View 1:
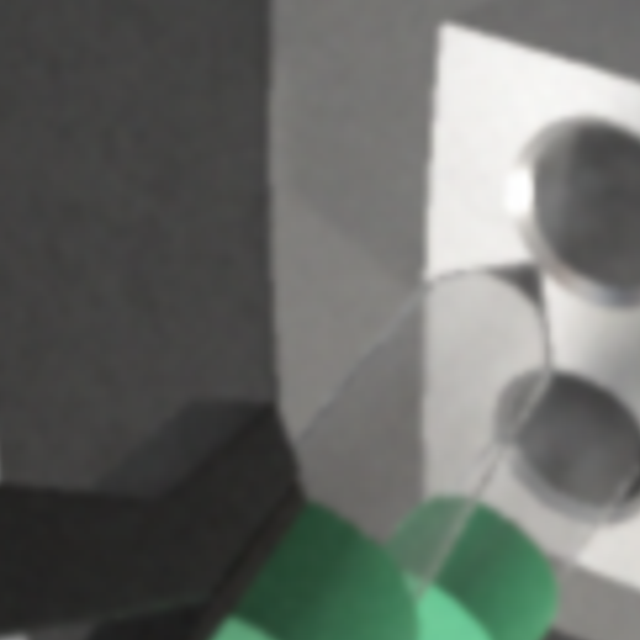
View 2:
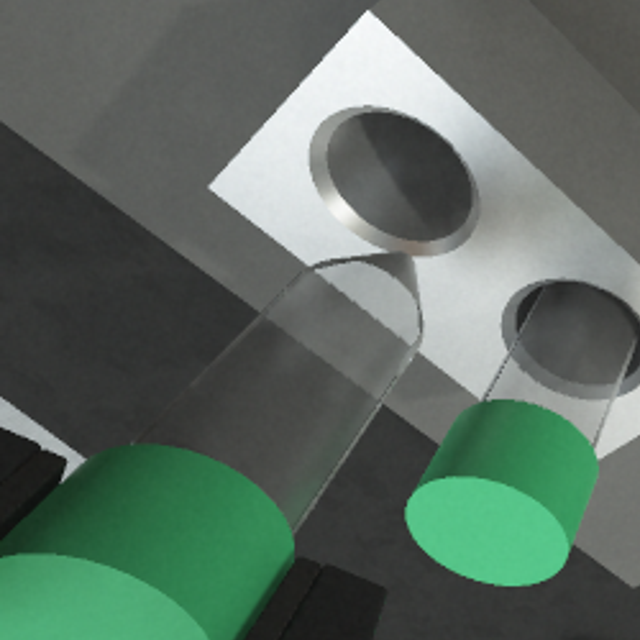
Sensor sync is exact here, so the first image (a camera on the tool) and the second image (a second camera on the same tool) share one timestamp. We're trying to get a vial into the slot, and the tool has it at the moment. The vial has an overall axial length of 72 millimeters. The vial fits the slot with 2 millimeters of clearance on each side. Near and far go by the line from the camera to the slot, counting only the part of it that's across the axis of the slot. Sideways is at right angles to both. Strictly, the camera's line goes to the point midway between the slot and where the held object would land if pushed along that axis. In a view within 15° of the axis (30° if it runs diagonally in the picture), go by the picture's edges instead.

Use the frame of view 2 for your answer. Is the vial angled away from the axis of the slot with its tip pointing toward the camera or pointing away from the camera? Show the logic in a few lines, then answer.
If it were straight, the vial would be seen about 44° from end-on
It's seen about 35° from end-on
Its tail end leans 44 - 35 = 9° toward the camera, so its tip points away from the camera
Answer: away
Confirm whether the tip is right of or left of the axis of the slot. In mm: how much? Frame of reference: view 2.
right, 7.5 mm
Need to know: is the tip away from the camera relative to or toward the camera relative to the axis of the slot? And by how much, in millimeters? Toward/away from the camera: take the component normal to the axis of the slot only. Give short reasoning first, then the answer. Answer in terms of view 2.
View 2: tip at (400, 264), slot at (394, 185)
View 1: tip at (527, 276), slot at (599, 214)
Let g be the gap along the axis, d the offset away from view 2's camera, and s the offset to the right in view 2
s ≈ 7.5 mm
In view 2 it looks 8.6 mm out along the axis: 0.65 g + 0.76 d - 0.03 s = 8.6
In view 1 it looks -0.4 mm across the axis (down is positive): -0.75 d + 0.66 s = -0.4
Solving: g = 5.2 mm, d = 7.1 mm
Answer: away, 7.1 mm
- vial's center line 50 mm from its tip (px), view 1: (345, 534)
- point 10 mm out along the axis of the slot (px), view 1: (559, 250)
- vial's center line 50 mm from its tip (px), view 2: (224, 479)
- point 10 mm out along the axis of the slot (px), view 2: (363, 221)
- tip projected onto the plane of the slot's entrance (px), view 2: (415, 244)
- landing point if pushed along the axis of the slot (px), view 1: (548, 256)
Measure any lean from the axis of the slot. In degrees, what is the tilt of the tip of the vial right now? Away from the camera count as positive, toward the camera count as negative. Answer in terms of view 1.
+7°
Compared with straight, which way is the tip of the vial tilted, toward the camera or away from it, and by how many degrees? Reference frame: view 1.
Away from the camera, 7°
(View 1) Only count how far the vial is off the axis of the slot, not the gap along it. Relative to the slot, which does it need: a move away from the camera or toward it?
toward
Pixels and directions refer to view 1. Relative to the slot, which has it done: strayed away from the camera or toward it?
away
